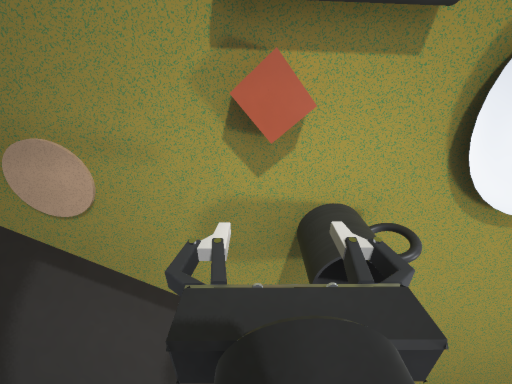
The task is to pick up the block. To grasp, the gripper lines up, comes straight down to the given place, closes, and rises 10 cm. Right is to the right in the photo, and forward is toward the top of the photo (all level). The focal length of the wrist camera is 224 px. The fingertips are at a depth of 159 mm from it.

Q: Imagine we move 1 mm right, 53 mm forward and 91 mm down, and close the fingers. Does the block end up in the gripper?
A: No
